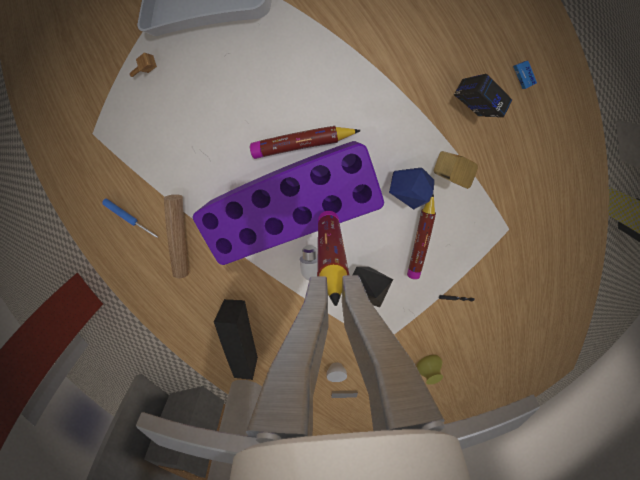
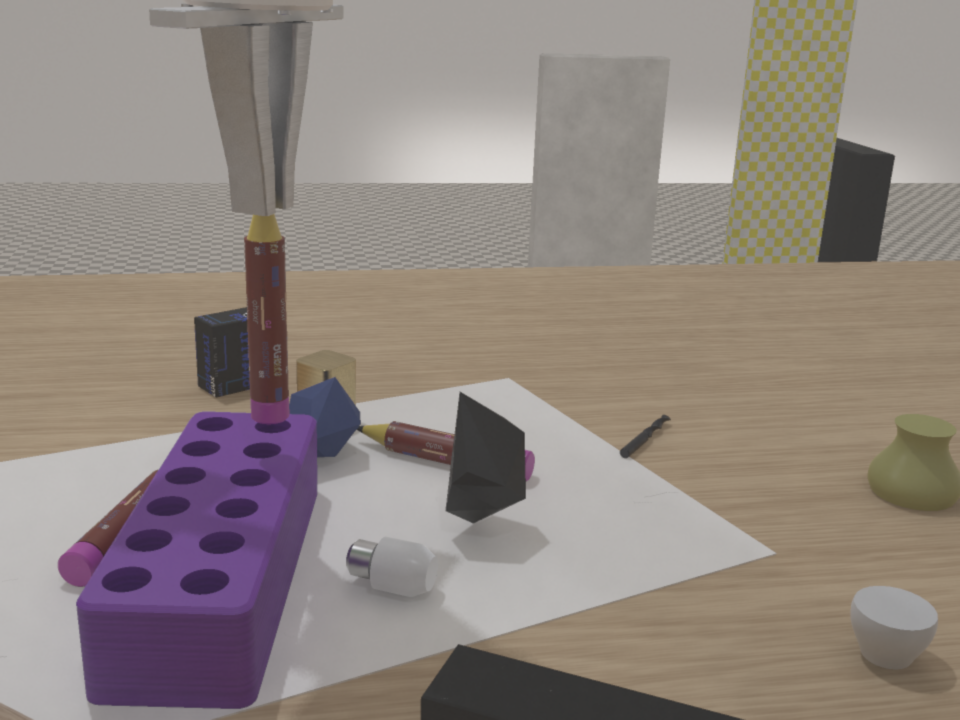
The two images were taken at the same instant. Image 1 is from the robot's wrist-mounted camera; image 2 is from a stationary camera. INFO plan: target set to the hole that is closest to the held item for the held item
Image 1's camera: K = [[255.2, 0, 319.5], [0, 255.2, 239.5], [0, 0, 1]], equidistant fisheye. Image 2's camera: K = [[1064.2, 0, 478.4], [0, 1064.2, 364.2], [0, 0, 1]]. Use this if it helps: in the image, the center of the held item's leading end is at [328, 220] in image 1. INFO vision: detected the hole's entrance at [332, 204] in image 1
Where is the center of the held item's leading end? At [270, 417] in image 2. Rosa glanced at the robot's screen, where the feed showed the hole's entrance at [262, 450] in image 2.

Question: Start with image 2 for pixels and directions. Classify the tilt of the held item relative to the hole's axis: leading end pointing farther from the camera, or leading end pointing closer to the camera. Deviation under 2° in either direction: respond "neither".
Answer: neither
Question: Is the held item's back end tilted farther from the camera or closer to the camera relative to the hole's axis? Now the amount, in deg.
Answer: 0°
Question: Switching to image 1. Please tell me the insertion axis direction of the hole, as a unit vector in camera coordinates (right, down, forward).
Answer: [0.00, -0.43, 0.90]
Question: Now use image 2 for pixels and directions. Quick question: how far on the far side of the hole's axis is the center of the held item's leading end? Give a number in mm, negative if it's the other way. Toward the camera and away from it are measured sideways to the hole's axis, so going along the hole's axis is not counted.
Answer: -7
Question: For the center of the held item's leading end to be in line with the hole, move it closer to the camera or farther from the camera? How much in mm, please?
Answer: Farther, 7 mm
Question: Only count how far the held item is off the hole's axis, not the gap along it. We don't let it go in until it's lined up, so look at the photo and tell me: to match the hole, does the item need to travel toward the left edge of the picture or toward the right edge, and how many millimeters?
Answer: Toward the left edge, 4 mm
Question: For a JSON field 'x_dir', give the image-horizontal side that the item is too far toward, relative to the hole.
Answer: right
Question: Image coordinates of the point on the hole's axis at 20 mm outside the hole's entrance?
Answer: [260, 410]
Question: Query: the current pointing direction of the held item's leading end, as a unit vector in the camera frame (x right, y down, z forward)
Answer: [-0.04, 0.94, 0.35]
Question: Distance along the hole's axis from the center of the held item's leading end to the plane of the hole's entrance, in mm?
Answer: 19 mm
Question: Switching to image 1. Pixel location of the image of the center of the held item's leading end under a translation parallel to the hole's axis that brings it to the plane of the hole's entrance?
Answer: [327, 212]
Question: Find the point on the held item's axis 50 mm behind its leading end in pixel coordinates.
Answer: [330, 248]
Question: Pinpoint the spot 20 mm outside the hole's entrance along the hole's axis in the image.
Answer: [333, 212]
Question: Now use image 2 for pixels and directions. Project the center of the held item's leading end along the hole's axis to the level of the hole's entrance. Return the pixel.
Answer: [271, 456]
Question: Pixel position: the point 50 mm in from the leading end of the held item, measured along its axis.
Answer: [266, 311]
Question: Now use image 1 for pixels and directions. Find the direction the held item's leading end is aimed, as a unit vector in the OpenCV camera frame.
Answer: [0.00, -0.43, 0.90]
